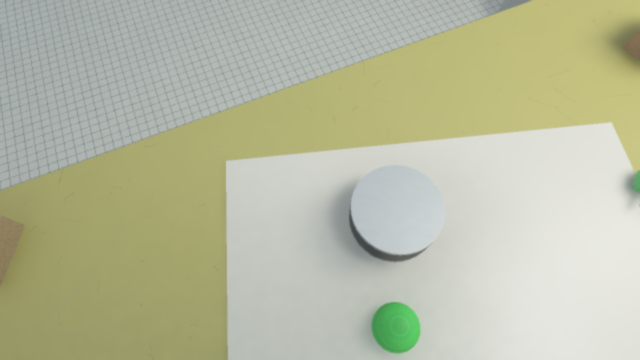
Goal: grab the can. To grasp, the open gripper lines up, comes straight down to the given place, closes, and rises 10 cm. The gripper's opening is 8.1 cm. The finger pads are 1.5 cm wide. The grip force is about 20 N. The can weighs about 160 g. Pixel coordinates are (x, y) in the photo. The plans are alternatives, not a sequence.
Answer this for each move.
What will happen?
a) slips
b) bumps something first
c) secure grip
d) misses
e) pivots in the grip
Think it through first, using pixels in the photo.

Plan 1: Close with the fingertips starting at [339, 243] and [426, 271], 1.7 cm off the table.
Way in: clear.
The fingers overlap it by 1.8 cm from their tips.
They meet a corner or a slope.
That's too steep for friction to hold.
Answer: a

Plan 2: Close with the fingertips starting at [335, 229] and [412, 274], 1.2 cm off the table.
Way in: clear.
The fingers overlap it by 2.3 cm from their tips.
They meet a corner or a slope.
That's too steep for friction to hold.
Answer: a
